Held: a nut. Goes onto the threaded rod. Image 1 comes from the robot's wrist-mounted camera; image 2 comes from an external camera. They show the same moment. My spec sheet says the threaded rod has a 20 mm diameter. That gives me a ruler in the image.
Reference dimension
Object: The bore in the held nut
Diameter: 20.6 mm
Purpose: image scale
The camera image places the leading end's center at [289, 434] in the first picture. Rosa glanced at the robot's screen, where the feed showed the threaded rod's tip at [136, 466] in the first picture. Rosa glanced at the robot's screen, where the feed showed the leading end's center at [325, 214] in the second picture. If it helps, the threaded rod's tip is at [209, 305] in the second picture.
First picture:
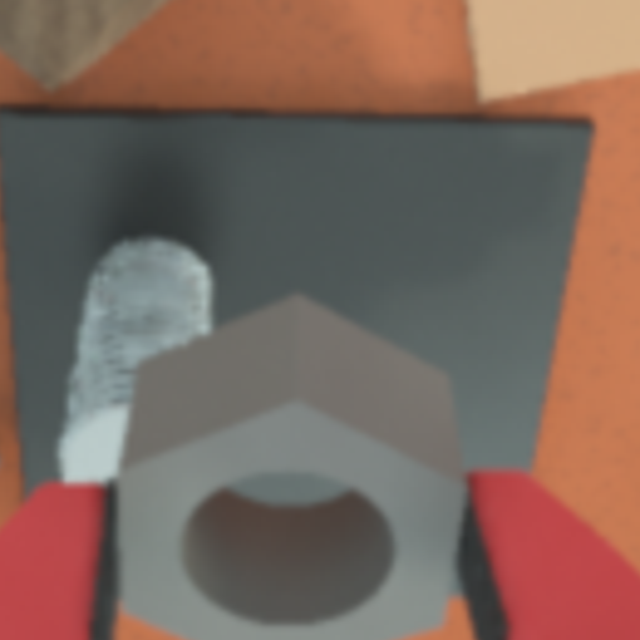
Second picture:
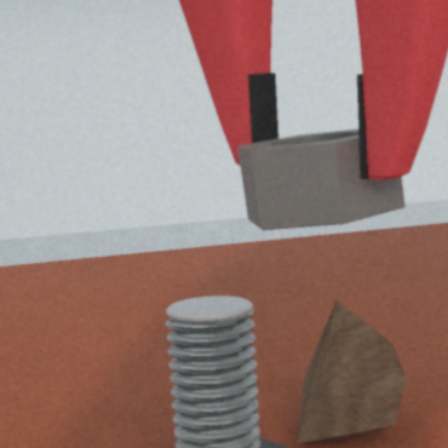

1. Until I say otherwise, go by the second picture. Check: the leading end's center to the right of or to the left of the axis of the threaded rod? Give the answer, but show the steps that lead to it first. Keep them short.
Leading end at [325, 214], threaded rod at [209, 305]
Gap along the axis ≈ 19.5 mm
Pushed straight on, it lands at [328, 299]
Its miss has a component of 119.6 px right
Scale that way ≈ 4.46 px/mm
Offset = 119.6 / 4.46 = 26.8 mm
Final answer: right
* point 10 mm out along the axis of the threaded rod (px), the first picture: [131, 519]
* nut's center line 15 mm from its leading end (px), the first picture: [287, 537]
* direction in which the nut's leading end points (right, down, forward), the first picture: [0.01, -0.52, 0.85]
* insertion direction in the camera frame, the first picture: [-0.06, -0.48, 0.88]
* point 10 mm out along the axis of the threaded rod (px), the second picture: [206, 261]
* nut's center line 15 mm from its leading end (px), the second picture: [316, 147]
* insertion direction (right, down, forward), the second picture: [0.03, 0.98, 0.19]
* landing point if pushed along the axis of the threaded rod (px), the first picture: [280, 336]
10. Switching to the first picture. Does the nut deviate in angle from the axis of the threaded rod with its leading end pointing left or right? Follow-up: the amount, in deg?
right, 4°
